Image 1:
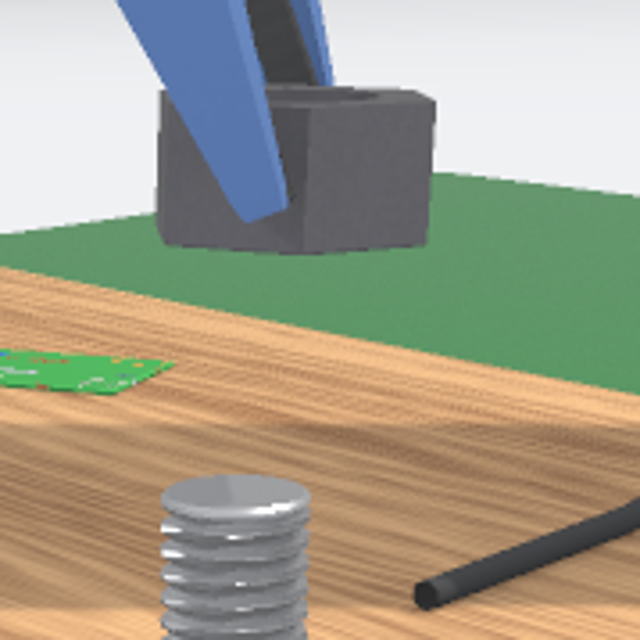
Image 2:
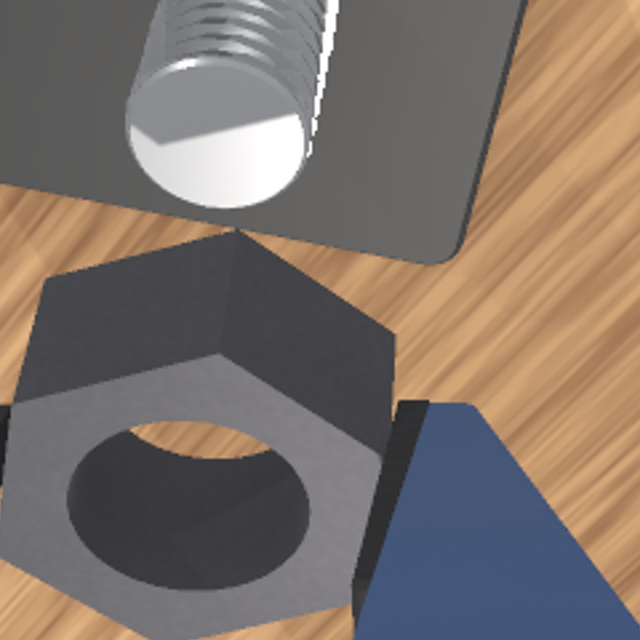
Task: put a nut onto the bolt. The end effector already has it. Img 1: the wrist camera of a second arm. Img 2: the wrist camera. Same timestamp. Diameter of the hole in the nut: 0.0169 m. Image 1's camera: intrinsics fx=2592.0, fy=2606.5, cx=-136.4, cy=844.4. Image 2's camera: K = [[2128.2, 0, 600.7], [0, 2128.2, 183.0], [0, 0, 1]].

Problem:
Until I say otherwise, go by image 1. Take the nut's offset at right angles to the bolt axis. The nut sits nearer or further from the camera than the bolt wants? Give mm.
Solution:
Further, 1.7 mm.

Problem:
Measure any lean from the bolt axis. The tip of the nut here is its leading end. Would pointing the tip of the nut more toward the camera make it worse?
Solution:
Yes

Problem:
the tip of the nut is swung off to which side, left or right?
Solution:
left

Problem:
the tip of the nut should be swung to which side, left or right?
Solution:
right

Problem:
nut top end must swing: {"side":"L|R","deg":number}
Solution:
{"side":"L","deg":1.7}

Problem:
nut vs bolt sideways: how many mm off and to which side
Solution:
4.7 mm, right

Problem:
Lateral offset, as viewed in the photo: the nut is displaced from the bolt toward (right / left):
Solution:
Right

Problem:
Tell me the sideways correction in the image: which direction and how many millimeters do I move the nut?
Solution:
Left, 4.7 mm
